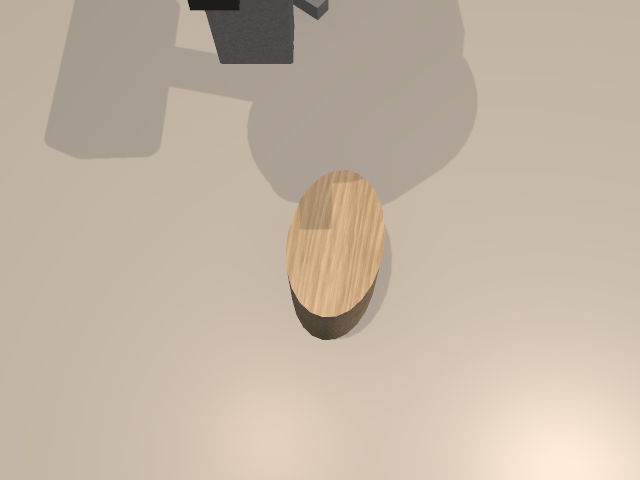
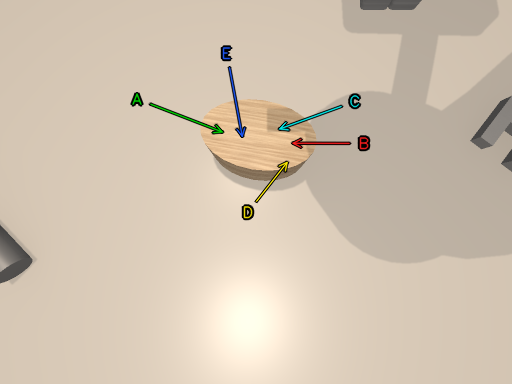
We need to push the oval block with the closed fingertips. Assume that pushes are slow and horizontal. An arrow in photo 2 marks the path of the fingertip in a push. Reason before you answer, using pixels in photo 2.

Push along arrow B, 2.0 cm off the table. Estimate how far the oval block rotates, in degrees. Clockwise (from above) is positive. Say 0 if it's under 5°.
Center of mass: (258, 144)
Path: (349, 143) to (293, 143)
Looking along the push, its line passes 0.1 cm right of the center of mass.
That leaves almost no lever to turn it.
Answer: 0
